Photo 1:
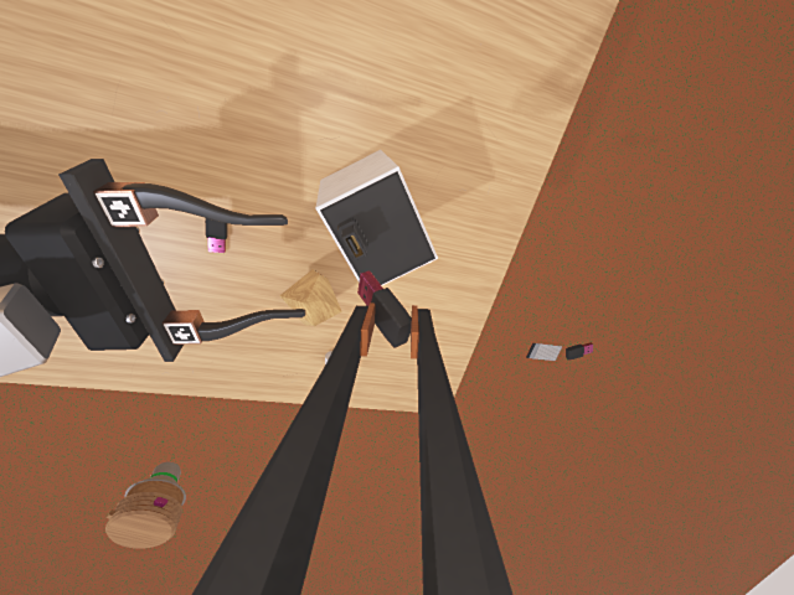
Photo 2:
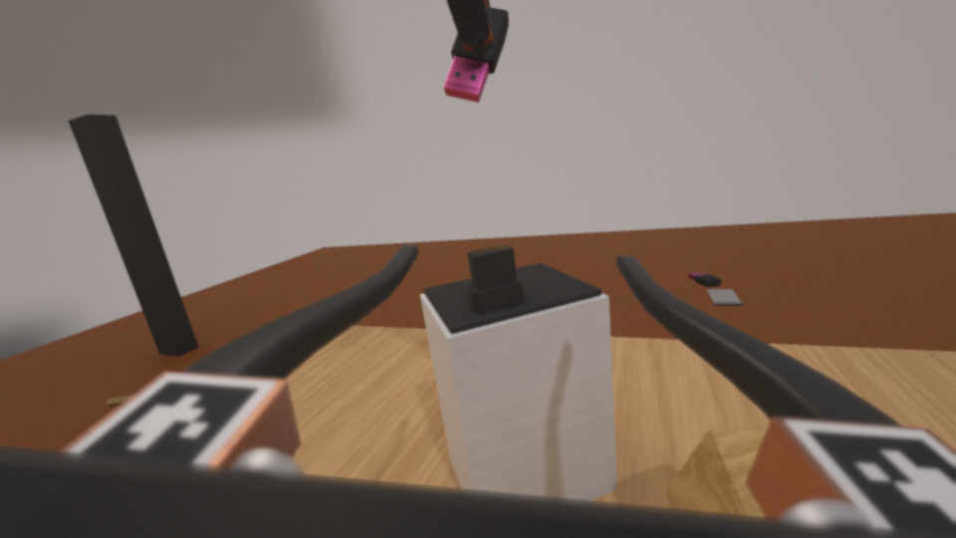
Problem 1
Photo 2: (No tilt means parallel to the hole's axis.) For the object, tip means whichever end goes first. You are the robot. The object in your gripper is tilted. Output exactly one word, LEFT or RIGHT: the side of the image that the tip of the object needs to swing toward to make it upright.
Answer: RIGHT
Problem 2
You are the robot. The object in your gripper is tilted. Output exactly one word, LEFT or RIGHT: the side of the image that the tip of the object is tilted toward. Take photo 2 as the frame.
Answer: LEFT
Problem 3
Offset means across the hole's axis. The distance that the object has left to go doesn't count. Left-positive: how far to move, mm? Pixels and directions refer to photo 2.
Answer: -3.0 mm
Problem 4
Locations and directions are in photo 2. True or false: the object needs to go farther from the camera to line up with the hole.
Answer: False
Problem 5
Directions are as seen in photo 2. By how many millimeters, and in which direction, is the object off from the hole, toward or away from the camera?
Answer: 1.5 mm away from the camera
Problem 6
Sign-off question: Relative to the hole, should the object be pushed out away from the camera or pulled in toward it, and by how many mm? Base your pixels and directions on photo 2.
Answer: In toward the camera, 1.5 mm
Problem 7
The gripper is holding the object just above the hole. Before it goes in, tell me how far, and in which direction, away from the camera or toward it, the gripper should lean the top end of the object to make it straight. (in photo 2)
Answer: 24 degrees, toward the camera
